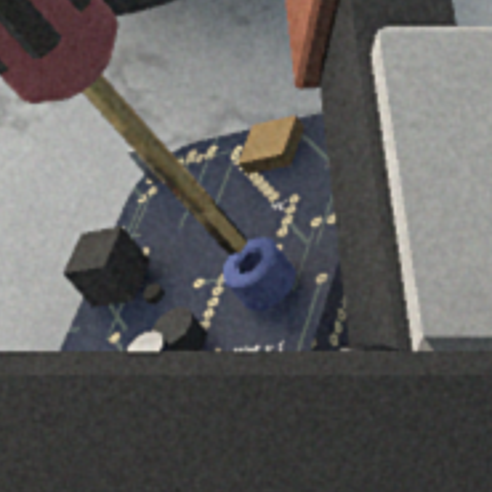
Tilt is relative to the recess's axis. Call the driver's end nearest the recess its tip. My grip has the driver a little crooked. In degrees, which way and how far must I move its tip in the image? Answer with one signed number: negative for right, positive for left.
3°
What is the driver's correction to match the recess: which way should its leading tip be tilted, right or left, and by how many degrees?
Left, 3 degrees
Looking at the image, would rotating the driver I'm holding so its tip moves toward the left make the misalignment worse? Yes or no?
No
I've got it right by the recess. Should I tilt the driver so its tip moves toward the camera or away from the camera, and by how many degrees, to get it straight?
Tip toward the camera, 2°
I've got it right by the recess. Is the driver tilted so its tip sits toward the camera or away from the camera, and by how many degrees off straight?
Tip away from the camera, 2°
